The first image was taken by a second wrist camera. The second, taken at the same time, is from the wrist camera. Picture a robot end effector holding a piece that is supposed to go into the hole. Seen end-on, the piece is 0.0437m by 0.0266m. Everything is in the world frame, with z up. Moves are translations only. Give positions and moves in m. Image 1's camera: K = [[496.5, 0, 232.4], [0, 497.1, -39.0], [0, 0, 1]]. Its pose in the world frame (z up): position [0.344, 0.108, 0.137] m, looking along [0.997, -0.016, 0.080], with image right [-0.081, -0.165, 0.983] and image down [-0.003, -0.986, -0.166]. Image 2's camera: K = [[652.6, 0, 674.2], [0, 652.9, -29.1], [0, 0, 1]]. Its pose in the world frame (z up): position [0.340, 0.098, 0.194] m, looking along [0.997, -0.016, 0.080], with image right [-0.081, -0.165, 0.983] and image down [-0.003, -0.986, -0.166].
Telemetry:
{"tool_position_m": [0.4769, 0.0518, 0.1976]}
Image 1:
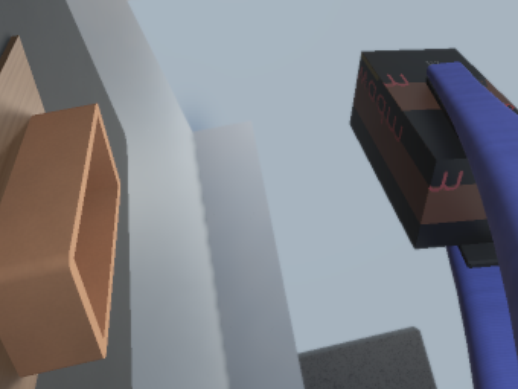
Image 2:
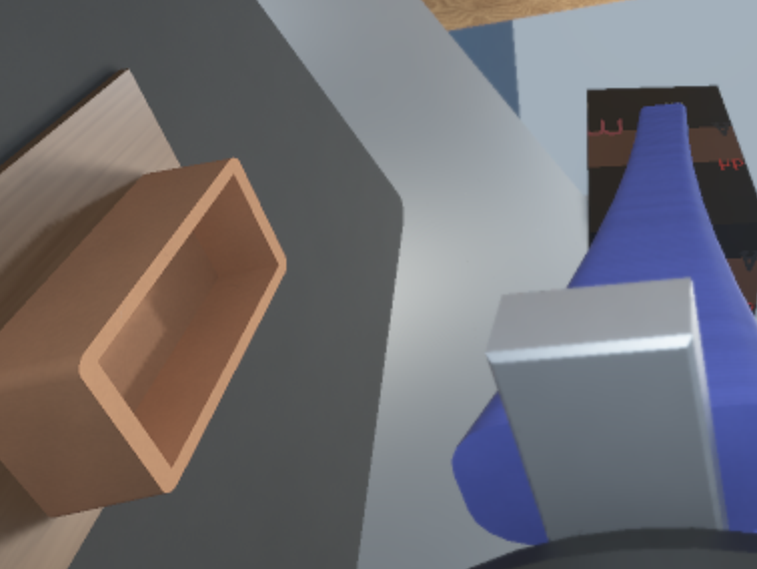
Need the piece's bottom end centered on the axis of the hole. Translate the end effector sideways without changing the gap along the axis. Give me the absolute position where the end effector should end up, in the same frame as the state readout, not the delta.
[0.4794, 0.0462, 0.1976]
